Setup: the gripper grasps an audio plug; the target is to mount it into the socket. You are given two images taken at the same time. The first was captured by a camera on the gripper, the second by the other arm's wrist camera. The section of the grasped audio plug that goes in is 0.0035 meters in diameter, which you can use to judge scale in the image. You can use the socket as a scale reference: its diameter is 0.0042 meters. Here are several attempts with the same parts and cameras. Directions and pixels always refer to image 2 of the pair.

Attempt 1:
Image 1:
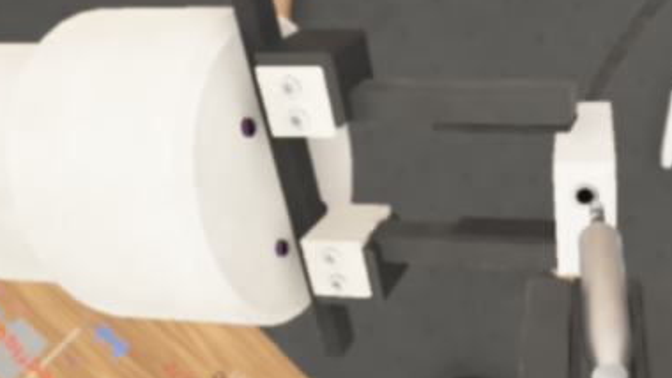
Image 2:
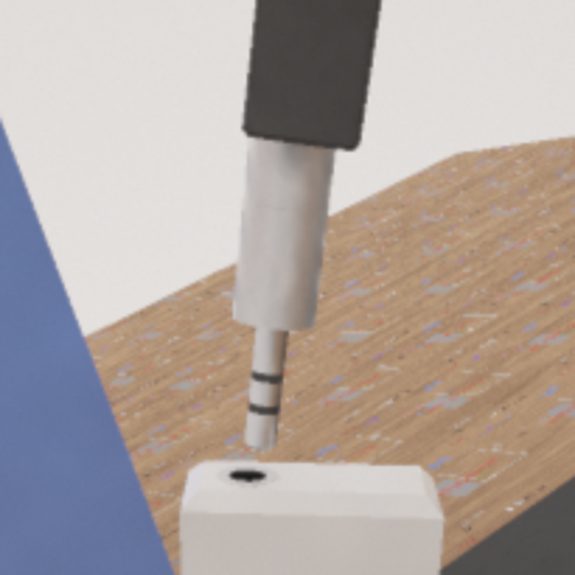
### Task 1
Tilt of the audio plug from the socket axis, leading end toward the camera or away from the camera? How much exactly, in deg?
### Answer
toward, 1°

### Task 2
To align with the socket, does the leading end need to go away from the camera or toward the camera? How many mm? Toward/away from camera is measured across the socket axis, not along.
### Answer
toward, 2.5 mm

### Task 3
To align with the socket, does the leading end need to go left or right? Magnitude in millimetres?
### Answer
left, 1.3 mm
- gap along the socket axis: 2.5 mm

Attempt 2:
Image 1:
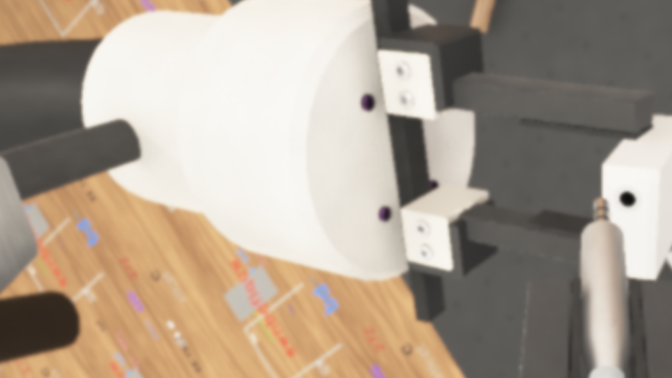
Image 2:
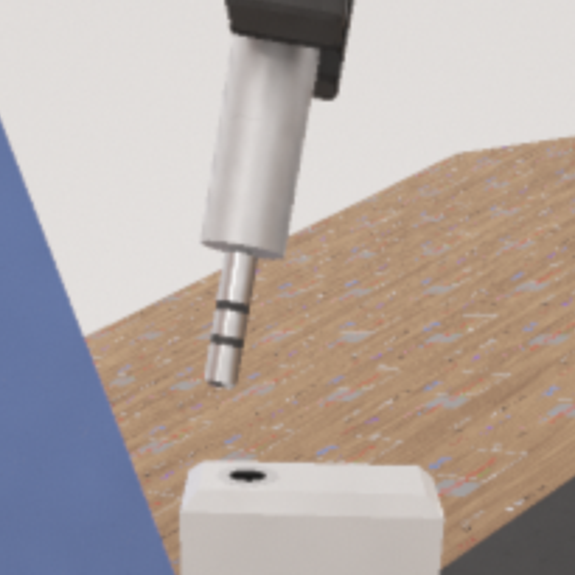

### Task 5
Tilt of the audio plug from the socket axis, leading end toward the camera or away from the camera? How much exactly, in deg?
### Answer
toward, 17°

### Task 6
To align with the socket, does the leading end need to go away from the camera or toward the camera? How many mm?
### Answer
away, 2.9 mm

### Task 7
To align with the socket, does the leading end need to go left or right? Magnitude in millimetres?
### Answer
right, 3.1 mm
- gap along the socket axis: 10.7 mm

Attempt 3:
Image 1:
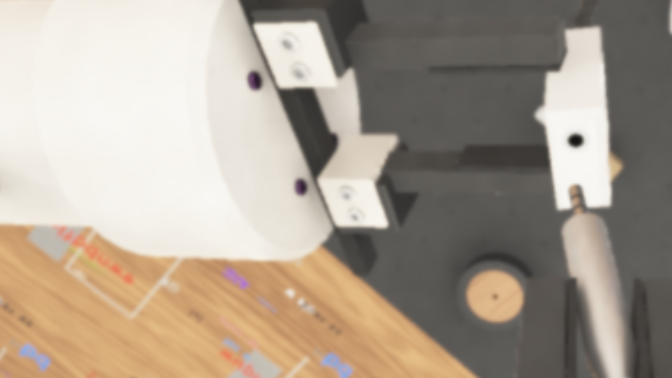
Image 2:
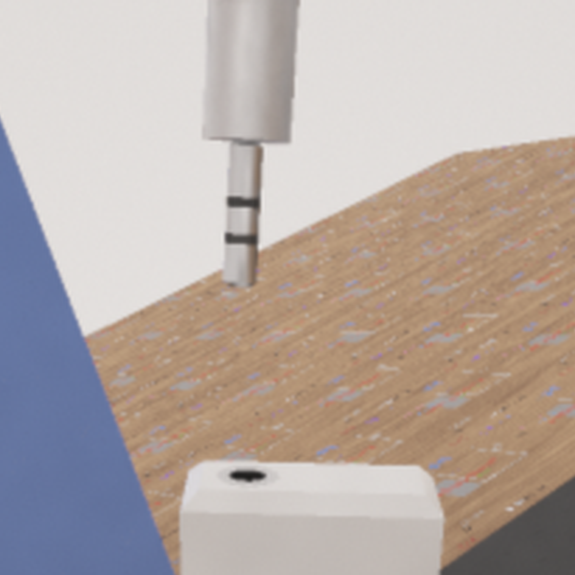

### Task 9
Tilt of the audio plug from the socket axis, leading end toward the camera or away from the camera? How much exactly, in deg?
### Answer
toward, 8°

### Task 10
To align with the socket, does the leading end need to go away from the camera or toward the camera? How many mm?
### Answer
toward, 0.1 mm

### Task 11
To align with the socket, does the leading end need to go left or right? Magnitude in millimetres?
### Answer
right, 1.1 mm
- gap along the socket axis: 20.5 mm

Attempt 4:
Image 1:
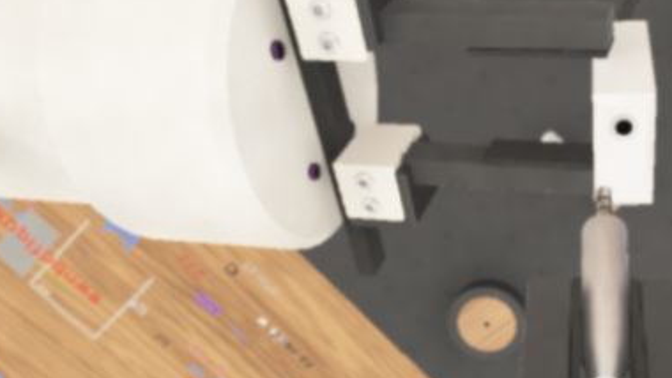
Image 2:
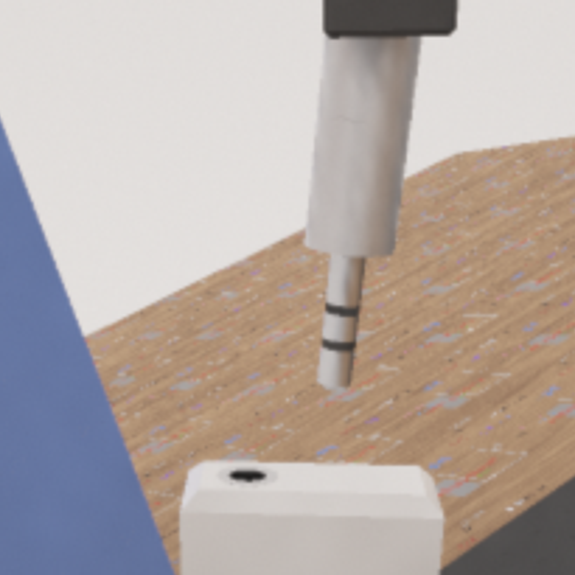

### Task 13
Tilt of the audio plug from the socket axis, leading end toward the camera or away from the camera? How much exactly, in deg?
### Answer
away, 1°

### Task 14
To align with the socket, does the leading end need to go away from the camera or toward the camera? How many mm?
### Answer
away, 4.5 mm

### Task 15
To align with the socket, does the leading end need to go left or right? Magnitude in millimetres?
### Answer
left, 8.9 mm
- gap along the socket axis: 11.4 mm

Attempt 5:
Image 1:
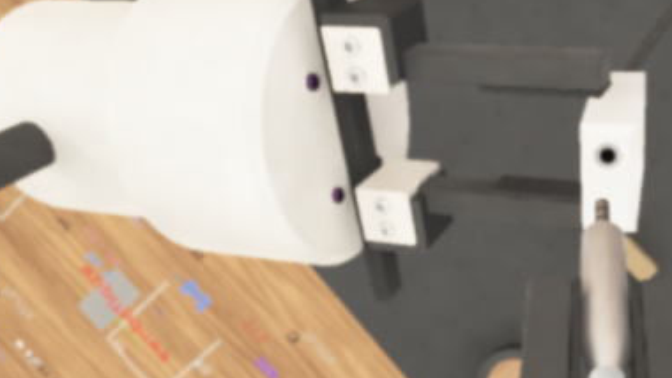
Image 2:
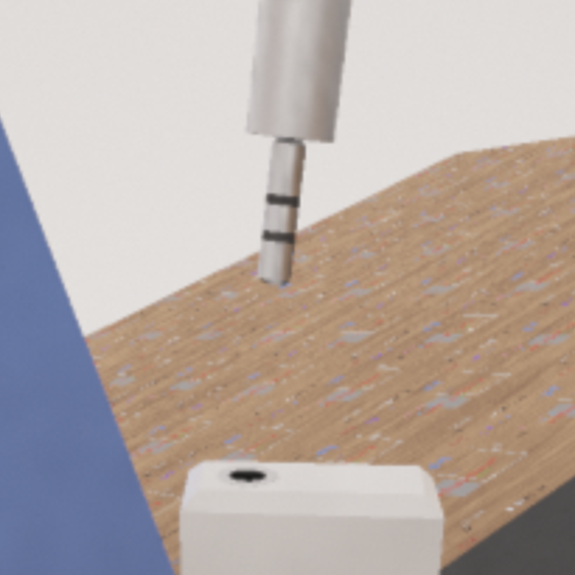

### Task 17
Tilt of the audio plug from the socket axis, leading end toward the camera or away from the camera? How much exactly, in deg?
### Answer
toward, 6°

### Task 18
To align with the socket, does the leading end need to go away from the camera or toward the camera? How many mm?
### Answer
toward, 0.4 mm

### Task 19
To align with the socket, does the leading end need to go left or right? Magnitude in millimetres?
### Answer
left, 2.4 mm
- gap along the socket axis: 20.8 mm

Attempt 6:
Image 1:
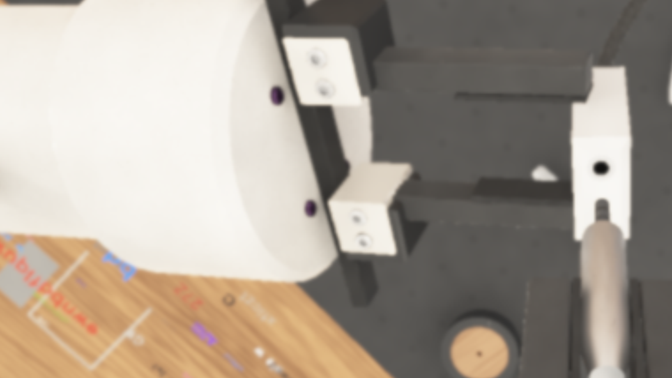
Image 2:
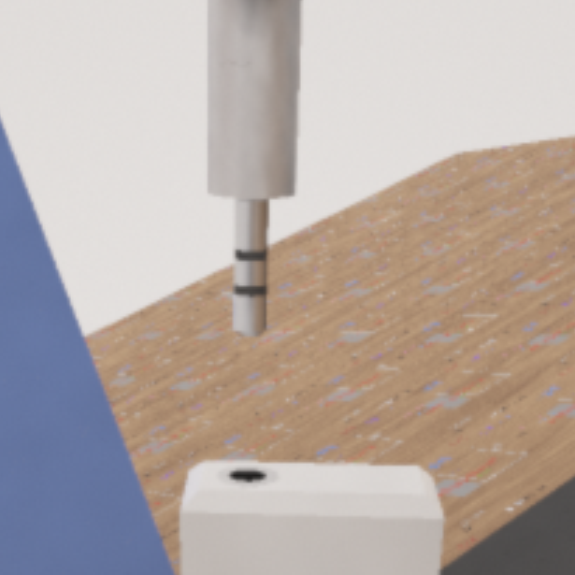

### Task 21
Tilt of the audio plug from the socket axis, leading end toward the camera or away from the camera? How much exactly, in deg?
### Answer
0°

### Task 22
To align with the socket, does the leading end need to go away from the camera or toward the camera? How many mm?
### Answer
0.0 mm

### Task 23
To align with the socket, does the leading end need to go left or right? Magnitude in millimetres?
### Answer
0.0 mm
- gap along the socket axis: 15.7 mm
